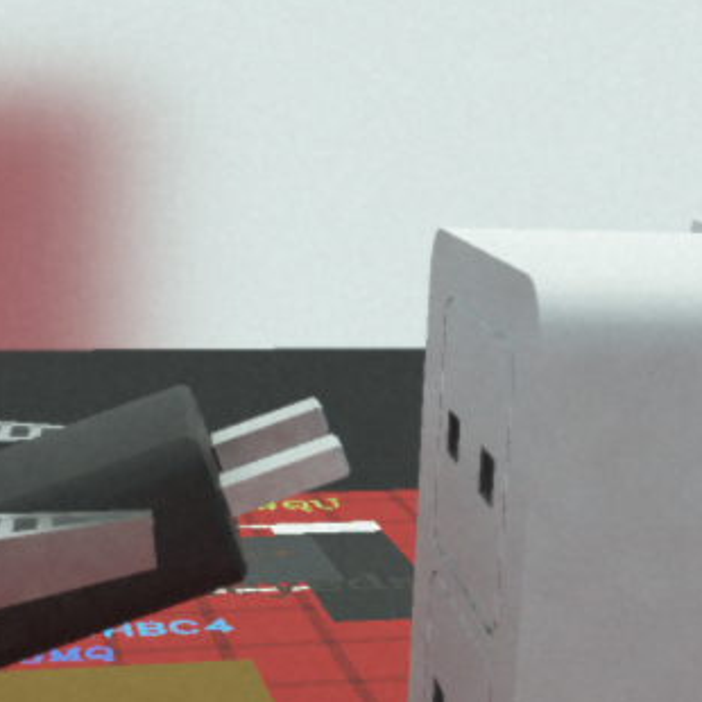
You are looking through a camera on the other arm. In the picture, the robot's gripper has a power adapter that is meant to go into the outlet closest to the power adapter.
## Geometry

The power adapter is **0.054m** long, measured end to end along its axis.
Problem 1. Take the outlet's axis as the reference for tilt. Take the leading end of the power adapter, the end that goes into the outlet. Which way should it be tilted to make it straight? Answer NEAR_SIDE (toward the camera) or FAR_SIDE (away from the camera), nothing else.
FAR_SIDE
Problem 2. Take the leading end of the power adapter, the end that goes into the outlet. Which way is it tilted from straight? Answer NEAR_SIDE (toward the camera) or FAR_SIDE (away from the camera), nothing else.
NEAR_SIDE
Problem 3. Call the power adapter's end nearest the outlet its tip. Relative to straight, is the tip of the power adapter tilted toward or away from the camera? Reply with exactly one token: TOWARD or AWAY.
TOWARD
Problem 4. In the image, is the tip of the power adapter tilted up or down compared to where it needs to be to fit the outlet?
up
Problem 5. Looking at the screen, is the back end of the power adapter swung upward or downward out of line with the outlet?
downward
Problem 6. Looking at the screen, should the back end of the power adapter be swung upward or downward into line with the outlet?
upward
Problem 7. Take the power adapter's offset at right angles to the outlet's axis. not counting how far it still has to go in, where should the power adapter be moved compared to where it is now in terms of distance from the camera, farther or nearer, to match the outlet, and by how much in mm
nearer, 9.6 mm
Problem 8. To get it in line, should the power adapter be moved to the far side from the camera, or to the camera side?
To the camera side, 9.6 mm.
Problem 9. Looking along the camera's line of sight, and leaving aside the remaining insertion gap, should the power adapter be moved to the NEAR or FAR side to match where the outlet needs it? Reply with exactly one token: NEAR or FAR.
NEAR
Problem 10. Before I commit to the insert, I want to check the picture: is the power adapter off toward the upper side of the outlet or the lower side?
It's off toward the upper side in the picture.
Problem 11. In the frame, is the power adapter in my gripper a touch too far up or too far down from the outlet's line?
up
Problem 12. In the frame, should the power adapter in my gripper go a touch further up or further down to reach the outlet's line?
down
